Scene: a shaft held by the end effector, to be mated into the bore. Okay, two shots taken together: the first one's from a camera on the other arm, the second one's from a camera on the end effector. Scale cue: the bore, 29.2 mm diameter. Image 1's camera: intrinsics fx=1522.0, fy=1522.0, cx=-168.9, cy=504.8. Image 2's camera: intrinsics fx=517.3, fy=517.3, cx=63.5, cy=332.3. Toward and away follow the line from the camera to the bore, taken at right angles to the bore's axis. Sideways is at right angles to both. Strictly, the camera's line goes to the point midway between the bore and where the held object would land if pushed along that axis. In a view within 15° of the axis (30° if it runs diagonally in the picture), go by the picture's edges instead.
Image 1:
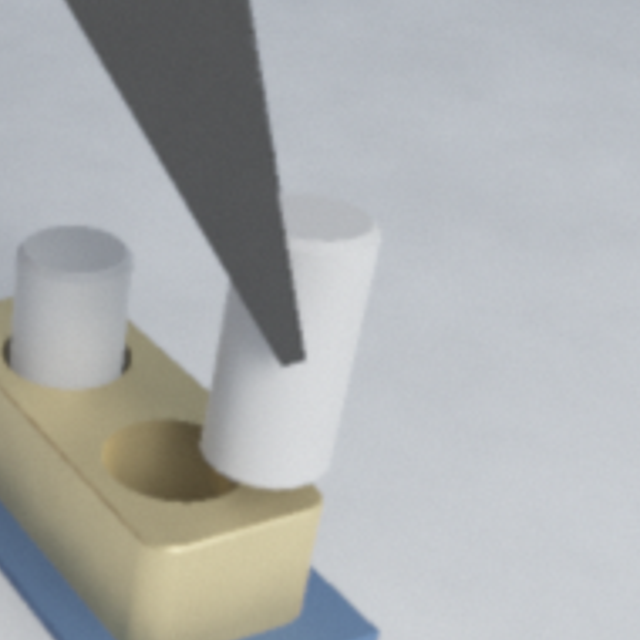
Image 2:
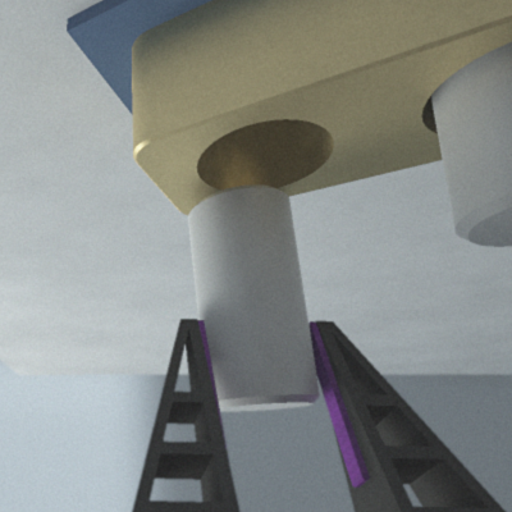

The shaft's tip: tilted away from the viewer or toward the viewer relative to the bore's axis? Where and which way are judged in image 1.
toward
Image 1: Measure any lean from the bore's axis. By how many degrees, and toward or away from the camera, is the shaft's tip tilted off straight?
4 degrees, toward the camera.
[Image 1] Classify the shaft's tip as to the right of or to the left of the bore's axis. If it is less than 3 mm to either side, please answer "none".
right
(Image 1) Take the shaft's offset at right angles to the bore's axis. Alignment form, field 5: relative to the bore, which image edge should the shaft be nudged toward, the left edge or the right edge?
Left edge
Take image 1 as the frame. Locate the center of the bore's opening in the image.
[174, 459]
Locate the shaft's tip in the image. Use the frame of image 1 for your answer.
[263, 459]
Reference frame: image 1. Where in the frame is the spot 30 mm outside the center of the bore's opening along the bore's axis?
[192, 332]
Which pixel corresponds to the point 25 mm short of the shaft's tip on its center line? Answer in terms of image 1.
[285, 349]
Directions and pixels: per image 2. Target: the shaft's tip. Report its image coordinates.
[236, 205]
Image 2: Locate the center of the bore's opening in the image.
[262, 160]
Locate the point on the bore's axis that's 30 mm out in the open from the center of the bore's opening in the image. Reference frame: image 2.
[272, 284]
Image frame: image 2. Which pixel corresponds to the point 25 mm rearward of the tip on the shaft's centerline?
[248, 297]
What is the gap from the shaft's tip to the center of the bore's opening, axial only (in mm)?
2.3
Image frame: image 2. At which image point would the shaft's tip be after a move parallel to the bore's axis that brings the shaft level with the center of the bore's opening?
[236, 197]
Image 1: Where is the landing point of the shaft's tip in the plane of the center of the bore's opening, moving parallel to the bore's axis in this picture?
[261, 468]
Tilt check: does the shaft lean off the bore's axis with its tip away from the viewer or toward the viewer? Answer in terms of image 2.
toward
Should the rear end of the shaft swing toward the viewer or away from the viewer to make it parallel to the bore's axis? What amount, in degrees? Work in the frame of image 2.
2° toward
